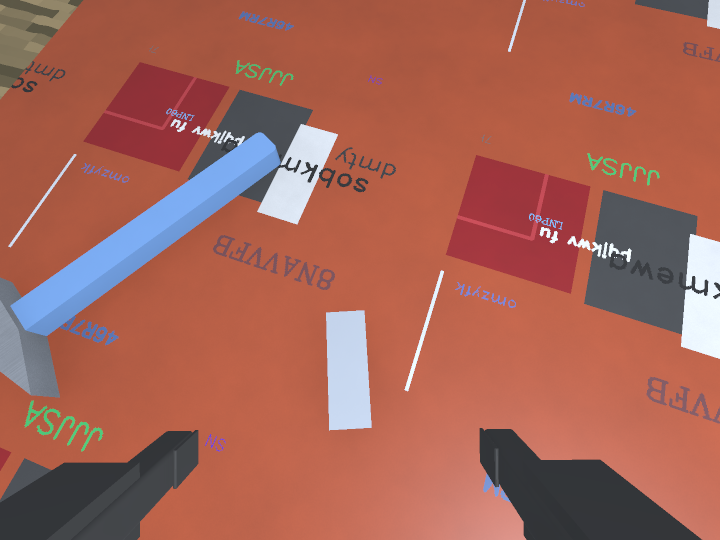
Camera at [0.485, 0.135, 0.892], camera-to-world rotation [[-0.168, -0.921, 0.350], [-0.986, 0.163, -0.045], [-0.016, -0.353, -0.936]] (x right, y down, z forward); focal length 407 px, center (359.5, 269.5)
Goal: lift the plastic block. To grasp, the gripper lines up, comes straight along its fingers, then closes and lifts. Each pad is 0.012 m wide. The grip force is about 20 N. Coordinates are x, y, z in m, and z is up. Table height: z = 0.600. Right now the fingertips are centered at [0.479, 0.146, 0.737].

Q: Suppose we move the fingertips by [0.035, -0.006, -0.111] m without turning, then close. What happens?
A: It's held firmly, and lifts cleanly.
